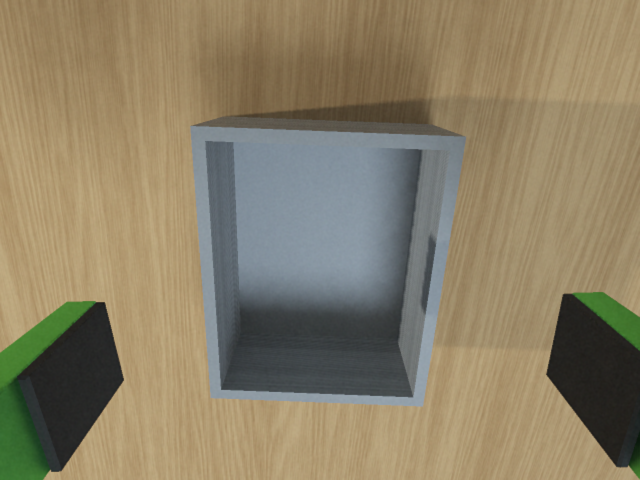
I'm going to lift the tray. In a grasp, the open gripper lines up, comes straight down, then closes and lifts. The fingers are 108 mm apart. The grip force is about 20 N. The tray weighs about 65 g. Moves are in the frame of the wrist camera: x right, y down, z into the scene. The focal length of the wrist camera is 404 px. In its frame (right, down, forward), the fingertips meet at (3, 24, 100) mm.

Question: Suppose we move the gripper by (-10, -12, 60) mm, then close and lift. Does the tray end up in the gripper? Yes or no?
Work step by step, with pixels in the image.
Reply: Open fingertips: (165, 274) and (438, 269)
Their height above the table: 13 mm
Way in: clear.
The fingers overlap it by 27 mm from their tips.
Width at the pads: 79 mm
Once gripped, the pads press on it head-on.
Weight: about 65 g
Center of mass: (322, 254), 8 mm horizontally from the middle of where it's gripped
The pads can hold that.
Answer: Yes
